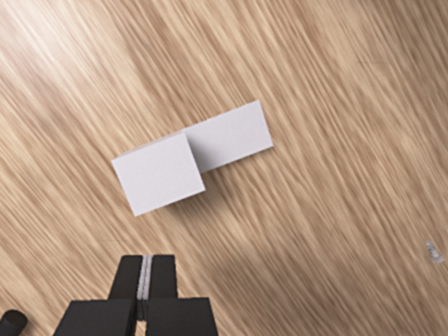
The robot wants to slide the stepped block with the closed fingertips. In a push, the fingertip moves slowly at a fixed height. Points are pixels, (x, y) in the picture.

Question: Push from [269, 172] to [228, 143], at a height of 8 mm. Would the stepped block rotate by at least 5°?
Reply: Yes
